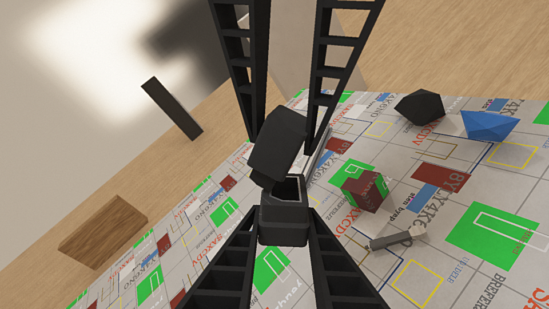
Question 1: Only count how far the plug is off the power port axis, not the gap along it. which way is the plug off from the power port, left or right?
left

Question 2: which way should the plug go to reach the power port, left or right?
right

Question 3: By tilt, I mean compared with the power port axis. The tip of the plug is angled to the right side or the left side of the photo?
It is angled to the left side.

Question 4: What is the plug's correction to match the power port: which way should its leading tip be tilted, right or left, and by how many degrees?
Right, 20 degrees

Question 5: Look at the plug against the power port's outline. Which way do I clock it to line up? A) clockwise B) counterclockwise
B

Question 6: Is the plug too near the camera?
No

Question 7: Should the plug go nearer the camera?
Yes
